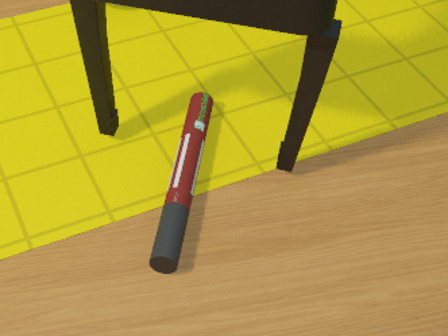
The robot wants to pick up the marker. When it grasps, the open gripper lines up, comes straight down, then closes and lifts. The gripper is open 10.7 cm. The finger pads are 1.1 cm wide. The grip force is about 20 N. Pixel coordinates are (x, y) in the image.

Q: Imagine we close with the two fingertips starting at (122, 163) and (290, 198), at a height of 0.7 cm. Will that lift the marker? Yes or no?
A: Yes
